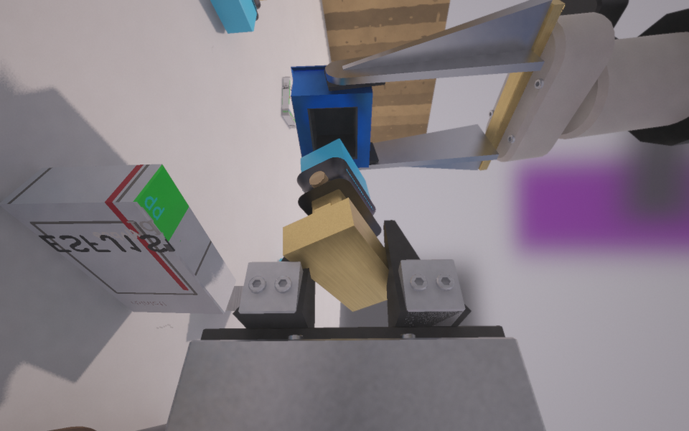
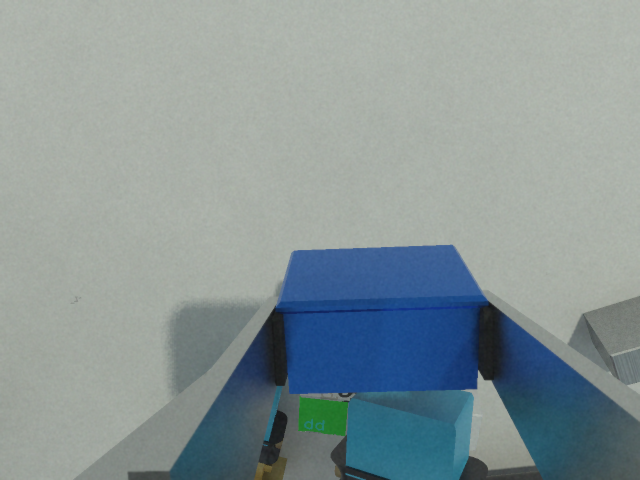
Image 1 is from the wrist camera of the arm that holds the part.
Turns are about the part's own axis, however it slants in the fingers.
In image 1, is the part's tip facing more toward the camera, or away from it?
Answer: away
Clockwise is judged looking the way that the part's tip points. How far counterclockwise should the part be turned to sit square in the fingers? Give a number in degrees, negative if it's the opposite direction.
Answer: -25
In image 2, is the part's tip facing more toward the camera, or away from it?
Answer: toward
